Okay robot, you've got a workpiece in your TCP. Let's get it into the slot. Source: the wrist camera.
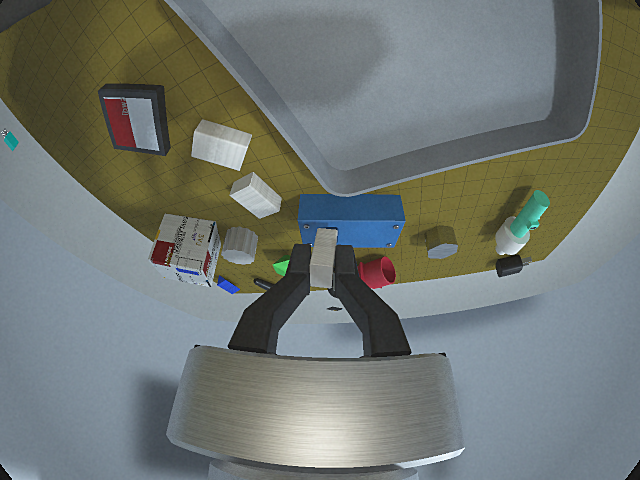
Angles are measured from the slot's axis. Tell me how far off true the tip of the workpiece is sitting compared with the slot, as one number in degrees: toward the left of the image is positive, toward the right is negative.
-5°
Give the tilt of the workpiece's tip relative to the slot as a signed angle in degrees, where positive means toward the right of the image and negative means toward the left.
+5°
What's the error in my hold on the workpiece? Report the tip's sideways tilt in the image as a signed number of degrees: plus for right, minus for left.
5°
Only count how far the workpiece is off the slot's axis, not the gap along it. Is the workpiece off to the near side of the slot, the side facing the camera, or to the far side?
near
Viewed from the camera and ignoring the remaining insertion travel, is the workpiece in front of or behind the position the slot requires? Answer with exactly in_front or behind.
in_front
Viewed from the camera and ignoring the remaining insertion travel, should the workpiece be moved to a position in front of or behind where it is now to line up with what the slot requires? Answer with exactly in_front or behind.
behind
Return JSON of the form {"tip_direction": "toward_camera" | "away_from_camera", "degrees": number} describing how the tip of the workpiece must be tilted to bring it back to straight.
{"tip_direction": "toward_camera", "degrees": 18}
